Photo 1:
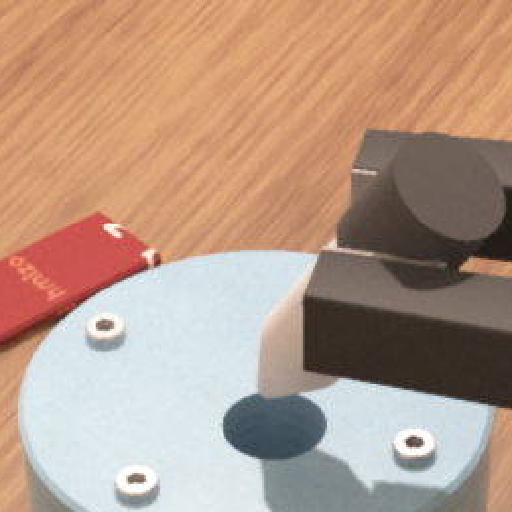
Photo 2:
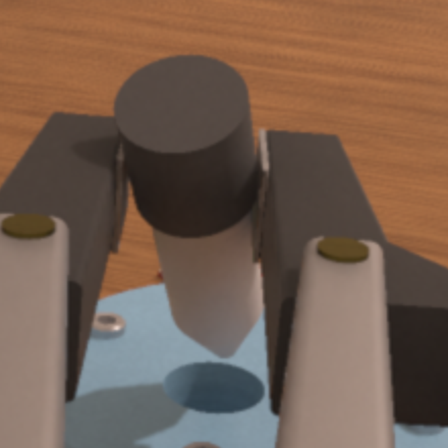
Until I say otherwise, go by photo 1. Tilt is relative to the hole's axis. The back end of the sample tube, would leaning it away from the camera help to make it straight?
Yes
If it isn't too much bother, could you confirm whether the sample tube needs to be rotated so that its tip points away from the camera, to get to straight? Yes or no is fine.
No
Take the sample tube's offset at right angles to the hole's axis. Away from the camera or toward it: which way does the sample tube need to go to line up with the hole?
toward
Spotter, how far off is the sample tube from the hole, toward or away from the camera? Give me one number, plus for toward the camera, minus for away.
-1.3 mm
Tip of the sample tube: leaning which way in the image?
Left
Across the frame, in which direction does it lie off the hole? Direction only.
left
